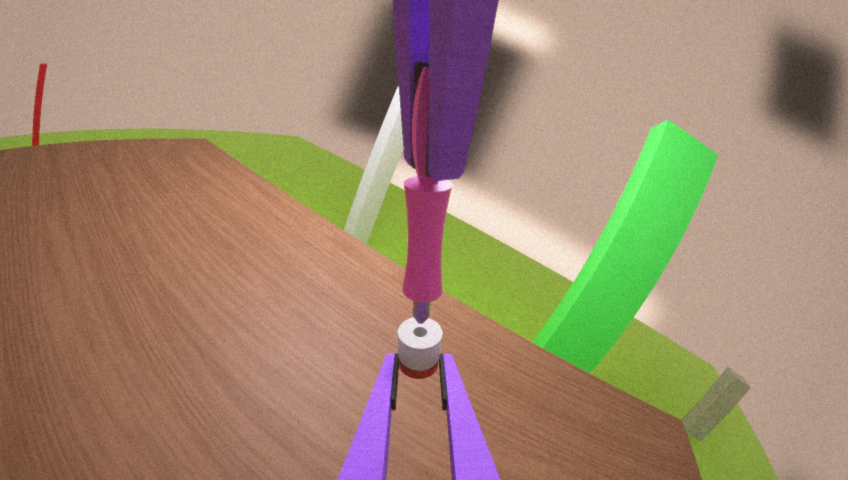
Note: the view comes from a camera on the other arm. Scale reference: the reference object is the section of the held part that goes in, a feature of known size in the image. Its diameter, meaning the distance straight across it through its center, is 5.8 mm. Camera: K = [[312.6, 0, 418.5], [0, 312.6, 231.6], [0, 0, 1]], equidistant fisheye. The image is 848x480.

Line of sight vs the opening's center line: 44 deg
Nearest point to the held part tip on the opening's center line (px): (422, 291)
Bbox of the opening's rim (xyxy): [413, 326, 427, 337]
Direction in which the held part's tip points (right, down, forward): [-0.04, 0.88, 0.47]
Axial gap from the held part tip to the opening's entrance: 22.6 mm
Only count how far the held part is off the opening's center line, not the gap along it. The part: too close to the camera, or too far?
Too close
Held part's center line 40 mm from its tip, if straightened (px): (426, 215)
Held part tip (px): (420, 321)
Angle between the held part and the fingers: 0 deg
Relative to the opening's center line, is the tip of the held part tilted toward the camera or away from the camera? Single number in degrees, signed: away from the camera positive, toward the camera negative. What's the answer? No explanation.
0
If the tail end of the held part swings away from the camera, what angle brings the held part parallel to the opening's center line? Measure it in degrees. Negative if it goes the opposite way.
0
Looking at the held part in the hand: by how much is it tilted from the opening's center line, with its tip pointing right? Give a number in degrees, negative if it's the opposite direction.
0
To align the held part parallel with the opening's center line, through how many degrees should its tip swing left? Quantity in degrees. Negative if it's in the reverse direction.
0
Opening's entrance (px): (420, 331)
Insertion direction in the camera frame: [-0.04, 0.88, 0.47]
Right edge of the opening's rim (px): (427, 332)
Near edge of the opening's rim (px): (419, 337)
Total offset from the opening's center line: 16.6 mm
